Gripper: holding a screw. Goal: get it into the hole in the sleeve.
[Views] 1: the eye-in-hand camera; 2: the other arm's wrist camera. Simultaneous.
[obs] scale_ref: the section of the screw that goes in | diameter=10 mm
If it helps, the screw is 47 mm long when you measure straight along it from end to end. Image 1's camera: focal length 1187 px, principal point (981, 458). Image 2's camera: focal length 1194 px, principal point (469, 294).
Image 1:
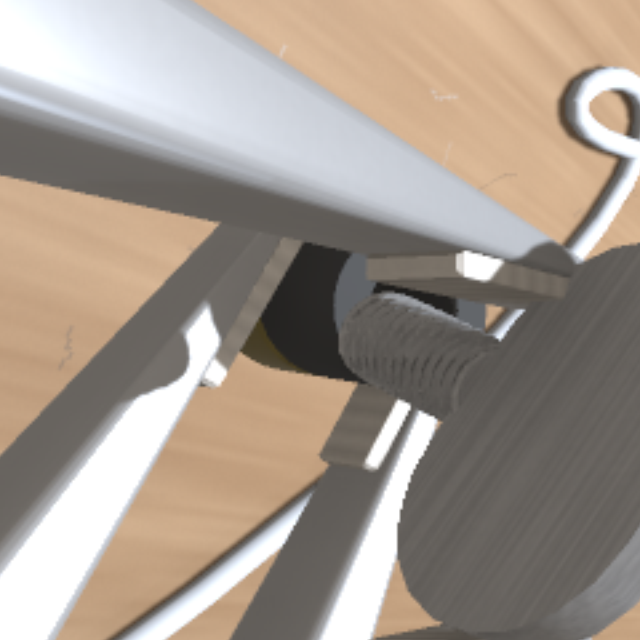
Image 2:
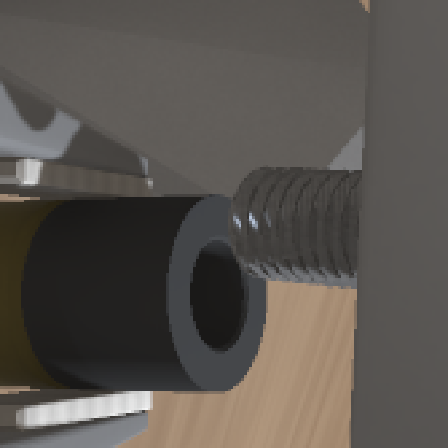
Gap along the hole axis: 7.8 mm
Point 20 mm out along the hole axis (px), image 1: (529, 321)
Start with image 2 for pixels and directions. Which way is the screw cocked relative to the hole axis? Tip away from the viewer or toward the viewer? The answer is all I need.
Away
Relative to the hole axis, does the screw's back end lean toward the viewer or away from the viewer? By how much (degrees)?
11° toward
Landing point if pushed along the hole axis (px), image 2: (183, 224)
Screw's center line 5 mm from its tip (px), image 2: (308, 226)
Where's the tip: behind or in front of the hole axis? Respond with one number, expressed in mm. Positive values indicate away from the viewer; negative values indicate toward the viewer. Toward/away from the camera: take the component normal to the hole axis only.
-6.4
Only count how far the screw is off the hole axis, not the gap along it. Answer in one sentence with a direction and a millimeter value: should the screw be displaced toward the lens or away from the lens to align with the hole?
It should be displaced 6.4 mm away from the lens.
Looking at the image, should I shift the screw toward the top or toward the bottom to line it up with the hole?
Shift it toward the bottom of the image.
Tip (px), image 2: (262, 223)
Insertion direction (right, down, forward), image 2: [-0.95, 0.00, 0.31]
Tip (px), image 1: (383, 335)
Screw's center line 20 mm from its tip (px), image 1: (498, 394)
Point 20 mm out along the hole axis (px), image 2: (419, 293)
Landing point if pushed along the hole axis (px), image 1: (340, 330)
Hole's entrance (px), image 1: (414, 309)
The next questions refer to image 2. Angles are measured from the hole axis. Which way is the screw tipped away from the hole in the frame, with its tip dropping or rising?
rising
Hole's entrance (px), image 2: (221, 294)
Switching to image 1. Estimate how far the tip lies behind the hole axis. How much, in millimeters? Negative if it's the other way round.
-8.4
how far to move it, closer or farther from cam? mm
farther, 8.4 mm
